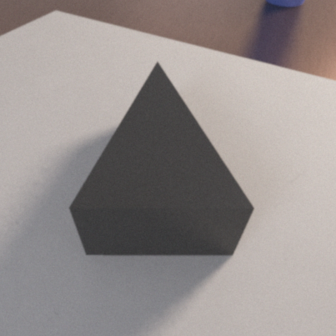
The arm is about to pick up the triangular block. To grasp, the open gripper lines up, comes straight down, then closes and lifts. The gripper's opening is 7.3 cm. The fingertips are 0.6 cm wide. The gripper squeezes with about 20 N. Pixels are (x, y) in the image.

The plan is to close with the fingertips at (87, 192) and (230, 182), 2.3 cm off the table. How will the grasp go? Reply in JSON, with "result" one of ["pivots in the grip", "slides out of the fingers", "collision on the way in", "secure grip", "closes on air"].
{"result": "secure grip"}
